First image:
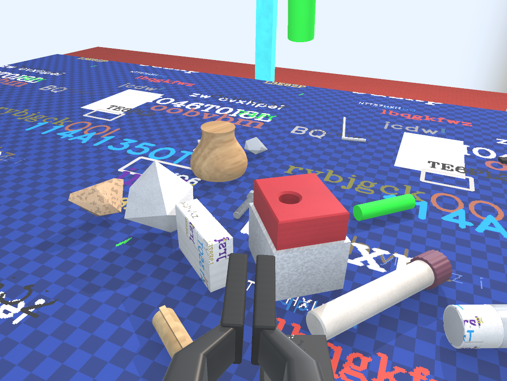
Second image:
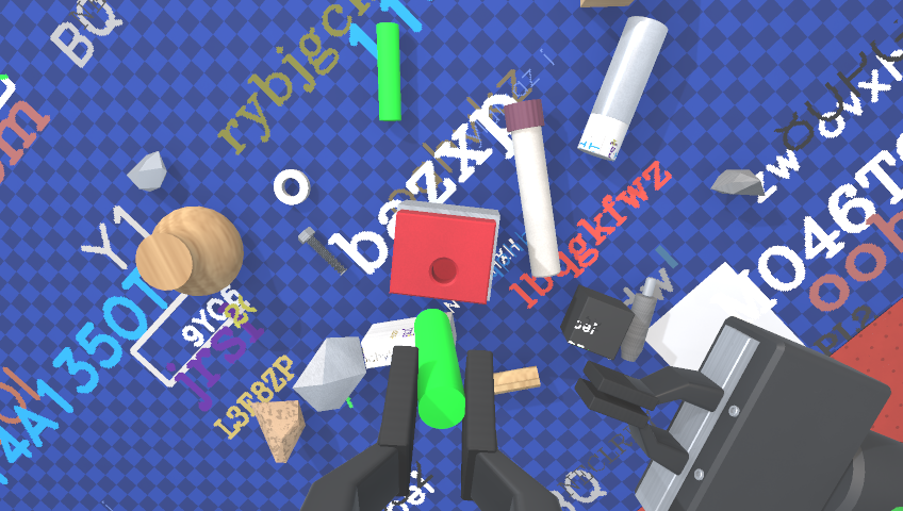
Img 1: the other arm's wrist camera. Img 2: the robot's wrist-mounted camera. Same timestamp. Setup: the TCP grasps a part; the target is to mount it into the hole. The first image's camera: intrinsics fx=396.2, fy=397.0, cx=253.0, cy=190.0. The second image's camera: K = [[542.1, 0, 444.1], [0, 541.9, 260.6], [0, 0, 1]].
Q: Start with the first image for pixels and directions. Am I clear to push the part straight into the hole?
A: No. Tilt the part's tail end 3° right and 10° away from the camera, pivoting on its leading end. Move the part 1.6 mm away from the camera. Then push it straight in.

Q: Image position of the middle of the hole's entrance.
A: (289, 197)

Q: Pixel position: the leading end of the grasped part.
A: (300, 37)

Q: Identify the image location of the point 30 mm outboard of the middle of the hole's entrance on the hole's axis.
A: (292, 148)

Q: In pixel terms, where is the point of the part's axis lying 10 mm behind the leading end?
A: (301, 14)

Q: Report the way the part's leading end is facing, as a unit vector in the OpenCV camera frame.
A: [0.05, 0.77, 0.64]

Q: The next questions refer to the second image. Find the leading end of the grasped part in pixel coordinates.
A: (432, 325)

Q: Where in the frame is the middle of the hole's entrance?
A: (443, 272)

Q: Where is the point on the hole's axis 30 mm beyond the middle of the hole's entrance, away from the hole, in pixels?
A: (439, 285)

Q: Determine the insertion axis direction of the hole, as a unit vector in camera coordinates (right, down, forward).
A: [0.06, -0.18, 0.98]

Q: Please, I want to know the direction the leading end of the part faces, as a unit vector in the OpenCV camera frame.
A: [-0.07, -0.30, 0.95]

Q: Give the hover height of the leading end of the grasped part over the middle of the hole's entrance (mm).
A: 86.0

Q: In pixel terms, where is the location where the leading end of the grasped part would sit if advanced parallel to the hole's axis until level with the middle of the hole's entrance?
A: (446, 273)

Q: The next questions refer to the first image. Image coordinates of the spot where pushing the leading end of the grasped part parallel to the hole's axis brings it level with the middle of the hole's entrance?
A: (289, 198)

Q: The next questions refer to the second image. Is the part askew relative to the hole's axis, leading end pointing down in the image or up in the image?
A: Up

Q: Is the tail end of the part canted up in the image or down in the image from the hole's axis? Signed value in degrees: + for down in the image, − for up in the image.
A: +7
